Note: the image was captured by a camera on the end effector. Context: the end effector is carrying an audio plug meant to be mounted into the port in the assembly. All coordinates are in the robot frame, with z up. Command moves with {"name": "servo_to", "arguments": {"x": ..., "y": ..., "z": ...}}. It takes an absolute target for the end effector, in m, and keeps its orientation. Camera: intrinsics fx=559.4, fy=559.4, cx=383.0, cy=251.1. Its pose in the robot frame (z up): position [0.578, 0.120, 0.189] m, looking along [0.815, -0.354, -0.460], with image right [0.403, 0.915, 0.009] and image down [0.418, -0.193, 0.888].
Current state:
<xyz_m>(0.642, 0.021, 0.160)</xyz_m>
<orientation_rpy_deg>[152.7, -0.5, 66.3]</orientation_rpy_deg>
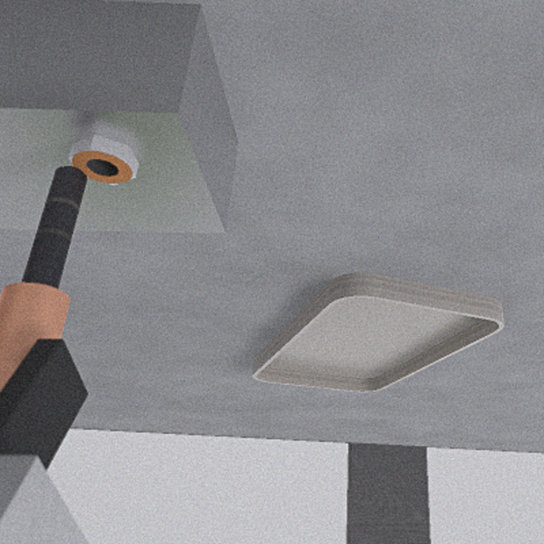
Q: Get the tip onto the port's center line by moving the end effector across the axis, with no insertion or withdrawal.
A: {"name": "servo_to", "arguments": {"x": 0.646, "y": 0.025, "z": 0.160}}

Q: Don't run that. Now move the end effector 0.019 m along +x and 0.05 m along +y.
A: {"name": "servo_to", "arguments": {"x": 0.661, "y": 0.071, "z": 0.160}}
